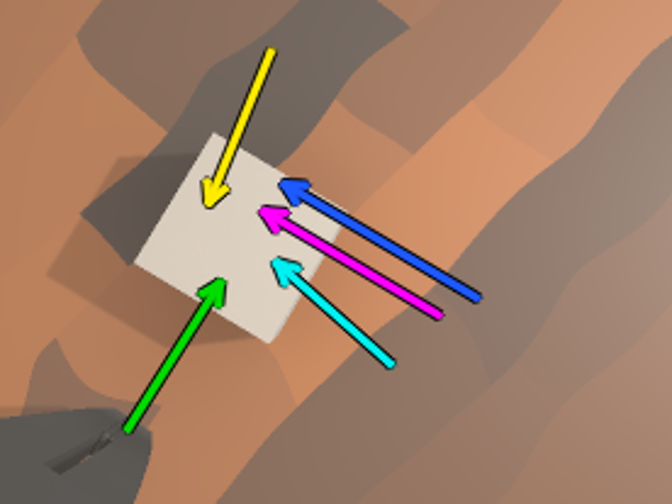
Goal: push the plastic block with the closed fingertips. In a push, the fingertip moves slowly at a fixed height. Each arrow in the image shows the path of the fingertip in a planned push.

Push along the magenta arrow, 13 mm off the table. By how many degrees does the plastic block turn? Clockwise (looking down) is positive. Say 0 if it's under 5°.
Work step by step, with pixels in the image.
The push goes from (438, 315) to (264, 211).
In the image, it goes mostly left.
The center of mass is at (247, 240).
The push's line passes above the center of mass.
Pushing left, above the center of mass, turns it counterclockwise.
Answer: -30
